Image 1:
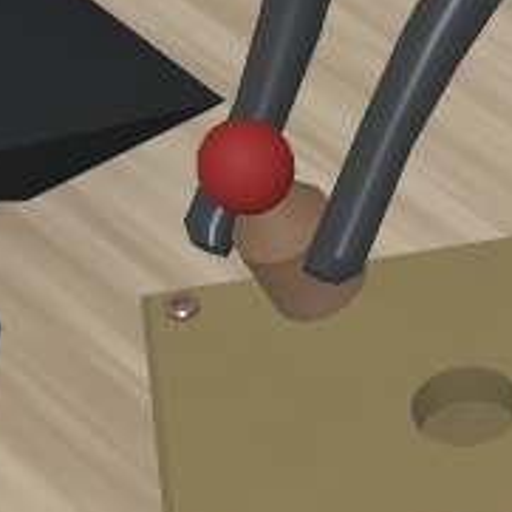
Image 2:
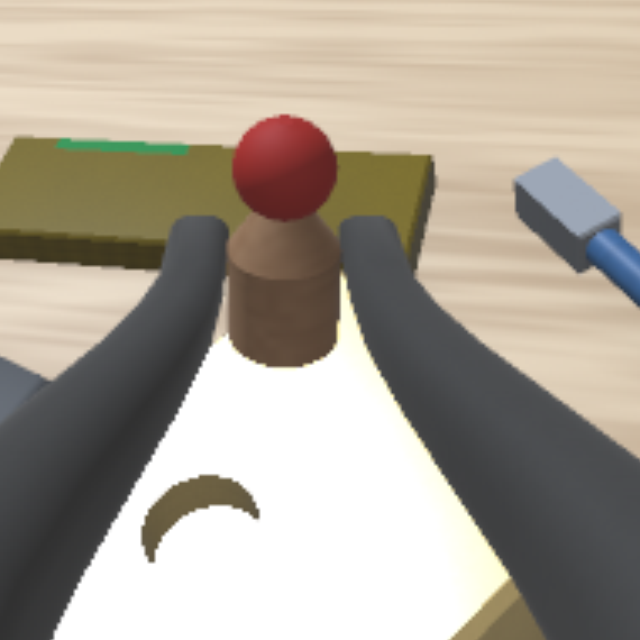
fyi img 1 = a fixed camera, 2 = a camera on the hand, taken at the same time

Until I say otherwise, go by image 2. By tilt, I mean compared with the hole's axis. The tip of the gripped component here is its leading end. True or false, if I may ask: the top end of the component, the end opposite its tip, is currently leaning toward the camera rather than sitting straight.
False
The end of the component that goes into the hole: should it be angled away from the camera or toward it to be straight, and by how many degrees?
Away from the camera, 10°
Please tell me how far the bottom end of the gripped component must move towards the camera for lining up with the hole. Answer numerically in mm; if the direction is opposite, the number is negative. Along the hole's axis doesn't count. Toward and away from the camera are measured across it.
4.1
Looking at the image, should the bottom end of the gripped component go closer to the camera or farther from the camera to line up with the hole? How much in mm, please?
4.1 mm closer
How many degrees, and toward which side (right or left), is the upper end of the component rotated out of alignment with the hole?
13° to the right
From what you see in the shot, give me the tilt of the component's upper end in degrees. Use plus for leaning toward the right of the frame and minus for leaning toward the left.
13°
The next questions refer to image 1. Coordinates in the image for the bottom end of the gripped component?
[320, 284]
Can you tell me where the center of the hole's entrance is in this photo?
[466, 405]
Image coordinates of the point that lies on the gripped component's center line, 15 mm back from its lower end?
[268, 202]
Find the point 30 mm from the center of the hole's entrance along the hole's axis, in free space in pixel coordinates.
[444, 230]
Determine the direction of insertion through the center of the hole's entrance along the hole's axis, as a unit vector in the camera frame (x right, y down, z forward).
[-0.01, 0.63, 0.78]
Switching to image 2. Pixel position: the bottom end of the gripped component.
[283, 336]
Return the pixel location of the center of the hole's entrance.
[200, 527]
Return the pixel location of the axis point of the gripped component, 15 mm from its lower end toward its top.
[284, 218]
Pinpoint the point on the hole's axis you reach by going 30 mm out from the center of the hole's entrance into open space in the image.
[140, 358]
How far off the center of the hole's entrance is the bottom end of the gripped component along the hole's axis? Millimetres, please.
21.9 mm
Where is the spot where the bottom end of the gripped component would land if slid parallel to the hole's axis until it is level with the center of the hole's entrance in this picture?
[313, 458]
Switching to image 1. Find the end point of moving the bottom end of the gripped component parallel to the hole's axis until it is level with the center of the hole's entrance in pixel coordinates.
[344, 408]
